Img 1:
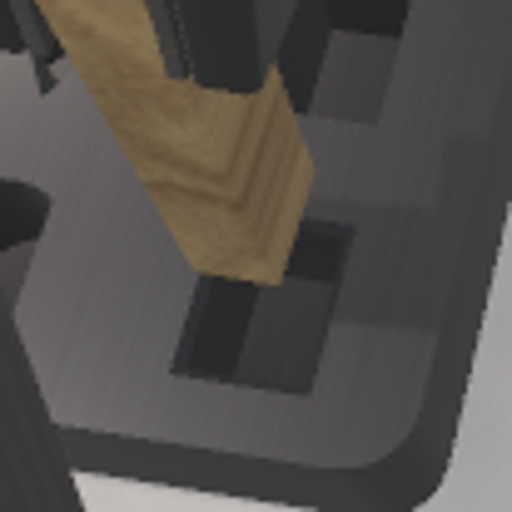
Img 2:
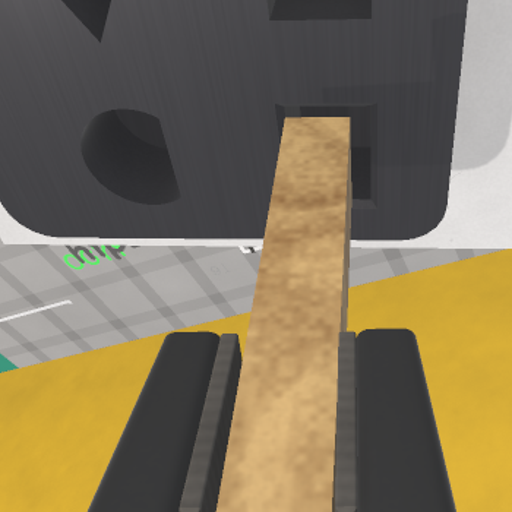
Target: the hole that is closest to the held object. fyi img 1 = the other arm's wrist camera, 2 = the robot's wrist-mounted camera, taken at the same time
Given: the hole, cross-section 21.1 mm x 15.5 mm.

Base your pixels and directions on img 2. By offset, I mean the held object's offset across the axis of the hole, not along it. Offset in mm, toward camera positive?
6.5 mm

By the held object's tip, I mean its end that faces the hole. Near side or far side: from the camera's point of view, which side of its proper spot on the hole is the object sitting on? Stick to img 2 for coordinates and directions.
Near side

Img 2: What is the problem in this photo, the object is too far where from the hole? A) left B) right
A

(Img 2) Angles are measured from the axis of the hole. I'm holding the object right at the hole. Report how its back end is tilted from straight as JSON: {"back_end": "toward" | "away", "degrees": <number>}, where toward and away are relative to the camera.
{"back_end": "toward", "degrees": 2.5}

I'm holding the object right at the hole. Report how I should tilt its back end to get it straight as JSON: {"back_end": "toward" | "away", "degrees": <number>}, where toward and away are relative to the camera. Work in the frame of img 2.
{"back_end": "away", "degrees": 2.5}
